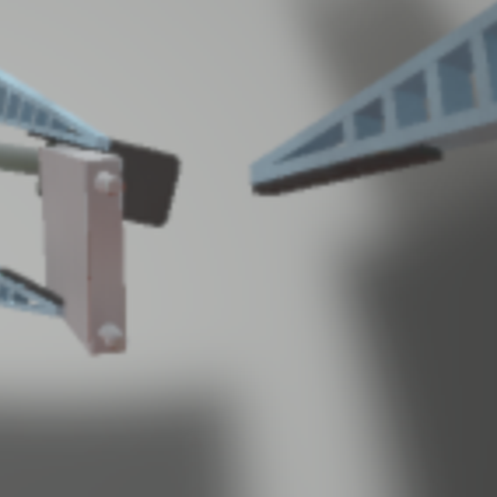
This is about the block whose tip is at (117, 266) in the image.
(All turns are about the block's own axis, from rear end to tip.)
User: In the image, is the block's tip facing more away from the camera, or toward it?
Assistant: Toward
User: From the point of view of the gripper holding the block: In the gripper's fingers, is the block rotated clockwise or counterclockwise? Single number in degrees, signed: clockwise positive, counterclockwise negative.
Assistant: 15.7
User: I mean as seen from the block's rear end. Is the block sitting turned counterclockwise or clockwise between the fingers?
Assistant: Clockwise
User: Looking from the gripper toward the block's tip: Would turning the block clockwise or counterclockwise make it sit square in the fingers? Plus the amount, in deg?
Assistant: 15.7° counterclockwise
